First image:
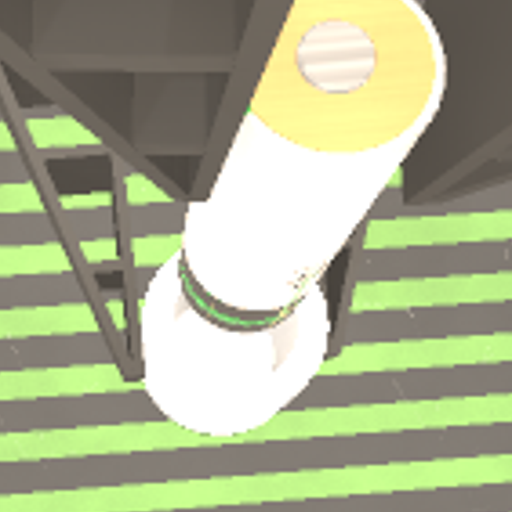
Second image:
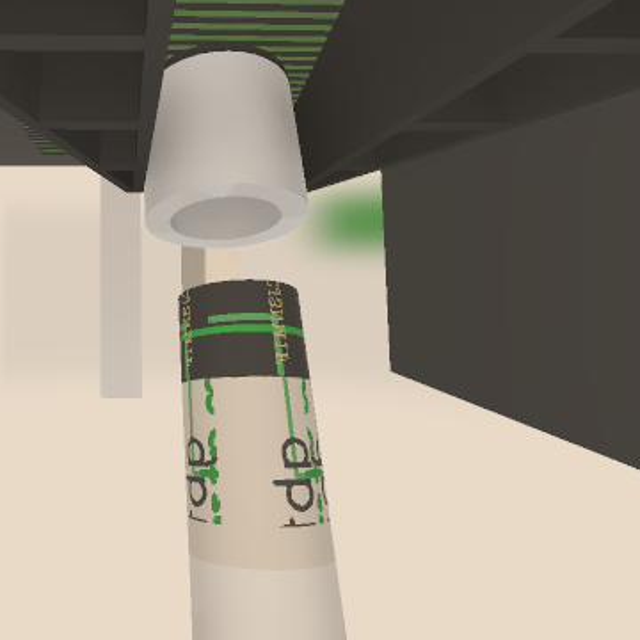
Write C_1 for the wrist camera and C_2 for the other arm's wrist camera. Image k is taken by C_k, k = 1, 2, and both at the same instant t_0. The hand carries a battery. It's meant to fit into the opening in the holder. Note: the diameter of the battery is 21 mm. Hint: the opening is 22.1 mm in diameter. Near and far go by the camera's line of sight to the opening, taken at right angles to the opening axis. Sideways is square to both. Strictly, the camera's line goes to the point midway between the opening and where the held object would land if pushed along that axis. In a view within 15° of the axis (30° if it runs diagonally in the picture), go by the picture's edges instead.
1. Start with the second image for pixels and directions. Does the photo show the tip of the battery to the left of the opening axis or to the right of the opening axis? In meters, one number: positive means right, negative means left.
0.0009
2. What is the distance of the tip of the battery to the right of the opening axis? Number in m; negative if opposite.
0.0009
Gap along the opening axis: 0.0165 m
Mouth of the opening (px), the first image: (235, 321)
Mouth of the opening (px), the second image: (225, 220)
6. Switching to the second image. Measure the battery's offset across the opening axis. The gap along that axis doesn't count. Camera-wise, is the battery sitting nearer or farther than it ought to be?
nearer
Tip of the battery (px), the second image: (236, 294)
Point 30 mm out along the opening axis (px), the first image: (259, 273)
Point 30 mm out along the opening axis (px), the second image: (238, 375)
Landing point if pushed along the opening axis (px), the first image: (231, 296)
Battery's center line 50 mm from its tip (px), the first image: (297, 145)
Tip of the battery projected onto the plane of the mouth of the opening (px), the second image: (228, 211)
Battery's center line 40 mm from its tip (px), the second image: (260, 559)
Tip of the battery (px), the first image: (242, 270)
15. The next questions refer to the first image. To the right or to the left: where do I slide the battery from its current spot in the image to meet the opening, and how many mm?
To the right, 2.5 mm
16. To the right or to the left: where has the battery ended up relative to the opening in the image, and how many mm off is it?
To the left, 2.5 mm
